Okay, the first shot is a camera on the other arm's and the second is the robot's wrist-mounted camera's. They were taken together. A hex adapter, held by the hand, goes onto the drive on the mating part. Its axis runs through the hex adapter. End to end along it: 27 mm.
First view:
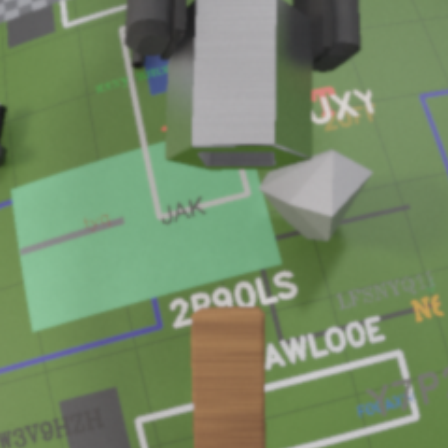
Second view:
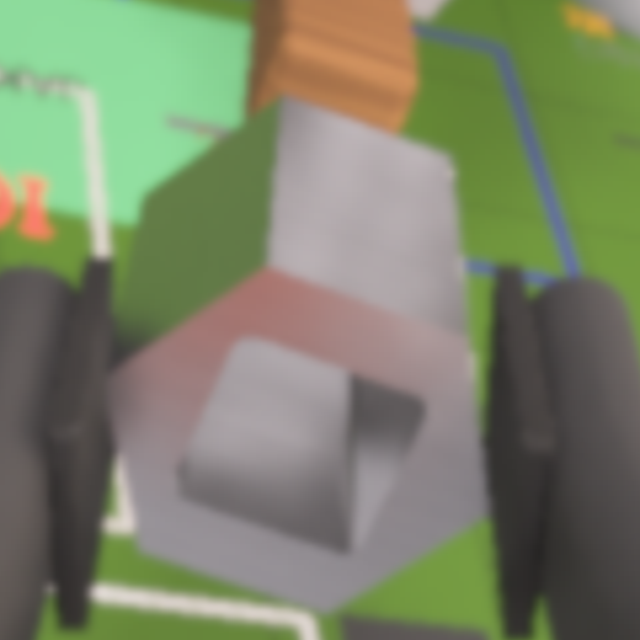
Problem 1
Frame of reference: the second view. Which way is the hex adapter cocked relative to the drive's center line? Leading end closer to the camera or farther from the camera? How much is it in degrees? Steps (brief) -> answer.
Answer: If it were straight, the hex adapter would be seen about 27° from end-on
It's seen about 27° from end-on
Its back end leans 27 - 27 = 0°
Answer: 0°
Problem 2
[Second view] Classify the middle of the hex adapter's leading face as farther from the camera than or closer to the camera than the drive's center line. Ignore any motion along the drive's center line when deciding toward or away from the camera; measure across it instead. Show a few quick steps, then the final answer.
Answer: The second view: leading end at [307, 253], drive at [327, 123]
The first view: leading end at [238, 159], drive at [229, 307]
Let g be the gap along the axis, d the offset away from the second view's camera, and s the offset to the right in the second view
s ≈ -1.4 mm
In the second view it looks 9.8 mm out along the axis: 0.4 g + 0.91 d + 0.01 s = 9.8
In the first view it looks 26.8 mm out along the axis: 1.0 g + 0.05 d - 0.01 s = 26.8
Solving: g = 26.8 mm, d = -1.0 mm
Answer: closer
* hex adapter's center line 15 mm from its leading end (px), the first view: [239, 80]
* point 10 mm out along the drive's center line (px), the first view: [228, 252]
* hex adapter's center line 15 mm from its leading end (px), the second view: [303, 352]
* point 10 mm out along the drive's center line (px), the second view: [327, 172]
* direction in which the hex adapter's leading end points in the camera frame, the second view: [0.07, -0.37, 0.93]
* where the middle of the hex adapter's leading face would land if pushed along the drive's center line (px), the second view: [311, 112]
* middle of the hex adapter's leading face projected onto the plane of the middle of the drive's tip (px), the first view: [238, 307]
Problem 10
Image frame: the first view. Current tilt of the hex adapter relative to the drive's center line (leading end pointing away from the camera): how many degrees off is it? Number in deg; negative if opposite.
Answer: 0
